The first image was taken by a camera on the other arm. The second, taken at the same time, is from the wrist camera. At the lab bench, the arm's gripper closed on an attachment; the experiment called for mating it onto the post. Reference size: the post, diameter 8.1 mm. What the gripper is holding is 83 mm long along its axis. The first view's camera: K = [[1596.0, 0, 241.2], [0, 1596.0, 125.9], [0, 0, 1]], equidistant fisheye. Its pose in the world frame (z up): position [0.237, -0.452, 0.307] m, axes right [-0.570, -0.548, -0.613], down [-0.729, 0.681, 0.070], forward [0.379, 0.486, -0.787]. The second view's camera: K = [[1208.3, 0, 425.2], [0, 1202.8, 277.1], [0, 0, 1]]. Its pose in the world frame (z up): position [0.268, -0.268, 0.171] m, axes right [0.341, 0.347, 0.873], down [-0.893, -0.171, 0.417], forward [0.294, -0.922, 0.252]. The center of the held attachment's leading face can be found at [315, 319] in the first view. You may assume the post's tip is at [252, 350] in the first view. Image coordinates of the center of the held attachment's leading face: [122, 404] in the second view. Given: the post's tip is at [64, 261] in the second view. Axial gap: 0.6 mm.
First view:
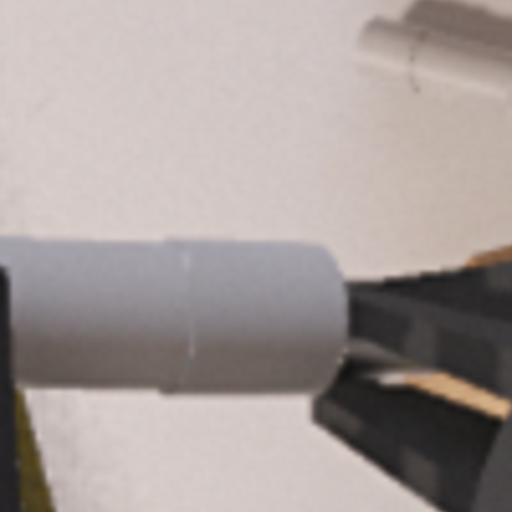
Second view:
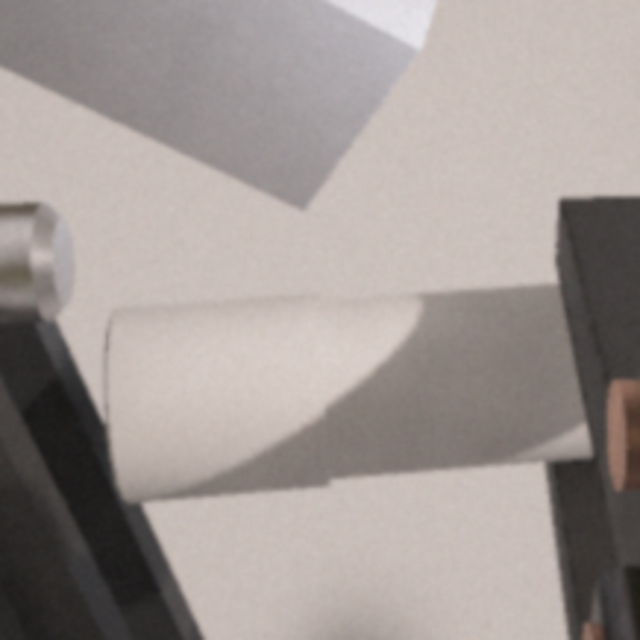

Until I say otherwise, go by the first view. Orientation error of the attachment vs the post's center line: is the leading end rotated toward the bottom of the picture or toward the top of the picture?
down
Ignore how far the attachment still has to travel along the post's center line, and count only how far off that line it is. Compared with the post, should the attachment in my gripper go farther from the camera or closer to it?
It should go farther from the camera.
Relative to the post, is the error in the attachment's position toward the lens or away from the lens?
Toward the lens
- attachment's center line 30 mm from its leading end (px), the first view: [24, 313]
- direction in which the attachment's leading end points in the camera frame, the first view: [0.92, 0.06, 0.38]
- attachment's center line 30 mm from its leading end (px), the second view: [498, 375]
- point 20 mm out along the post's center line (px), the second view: [363, 251]
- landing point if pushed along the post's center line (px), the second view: [114, 405]
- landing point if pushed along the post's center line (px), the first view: [320, 319]
